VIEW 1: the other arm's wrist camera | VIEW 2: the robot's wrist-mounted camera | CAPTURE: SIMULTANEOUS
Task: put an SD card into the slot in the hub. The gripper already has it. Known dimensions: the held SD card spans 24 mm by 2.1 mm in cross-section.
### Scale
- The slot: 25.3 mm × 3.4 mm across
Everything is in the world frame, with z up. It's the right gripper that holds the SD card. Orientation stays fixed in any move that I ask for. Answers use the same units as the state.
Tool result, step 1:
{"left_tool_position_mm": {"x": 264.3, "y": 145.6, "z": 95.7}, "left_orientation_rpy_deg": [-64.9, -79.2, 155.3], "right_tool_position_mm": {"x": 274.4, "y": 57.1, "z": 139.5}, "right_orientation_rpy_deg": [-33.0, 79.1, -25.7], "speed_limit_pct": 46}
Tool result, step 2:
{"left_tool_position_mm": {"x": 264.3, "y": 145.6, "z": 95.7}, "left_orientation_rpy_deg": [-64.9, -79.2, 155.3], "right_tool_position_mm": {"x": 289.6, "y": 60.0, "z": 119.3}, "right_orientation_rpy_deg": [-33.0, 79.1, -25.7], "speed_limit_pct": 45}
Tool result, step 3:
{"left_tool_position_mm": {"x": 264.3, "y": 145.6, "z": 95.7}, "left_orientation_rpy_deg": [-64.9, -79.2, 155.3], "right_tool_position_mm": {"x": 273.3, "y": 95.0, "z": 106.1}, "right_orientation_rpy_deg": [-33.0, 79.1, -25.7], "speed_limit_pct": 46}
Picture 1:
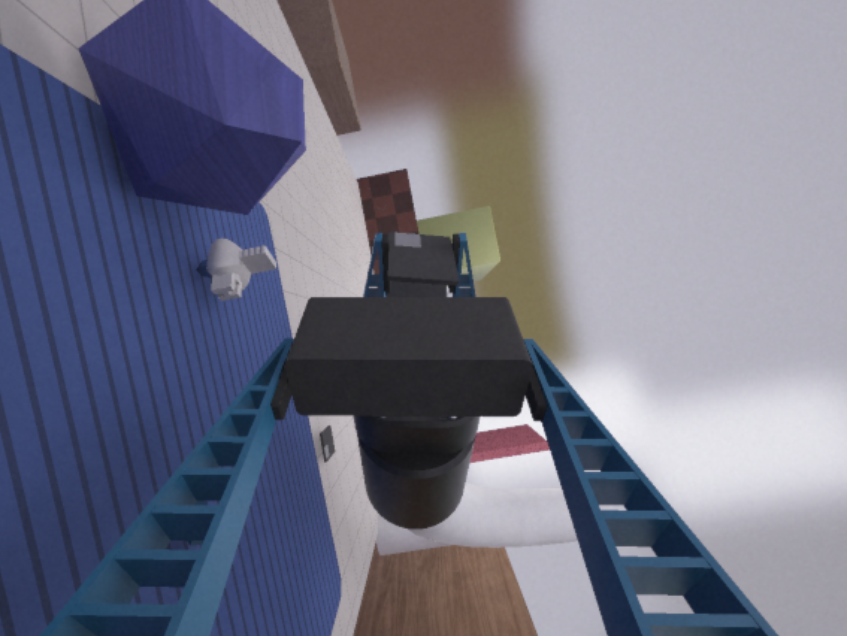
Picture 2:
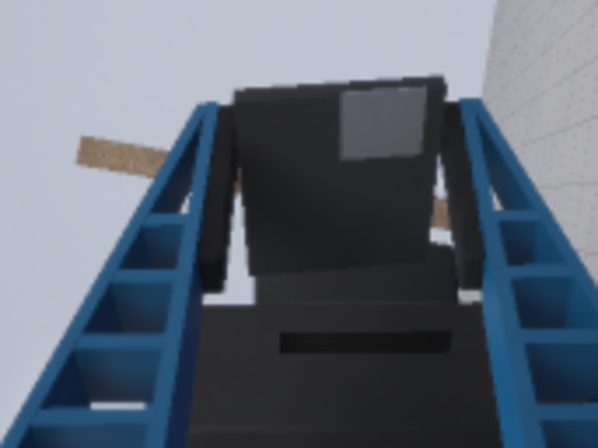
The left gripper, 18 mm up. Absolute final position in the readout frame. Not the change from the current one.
{"x": 264.3, "y": 145.6, "z": 113.7}
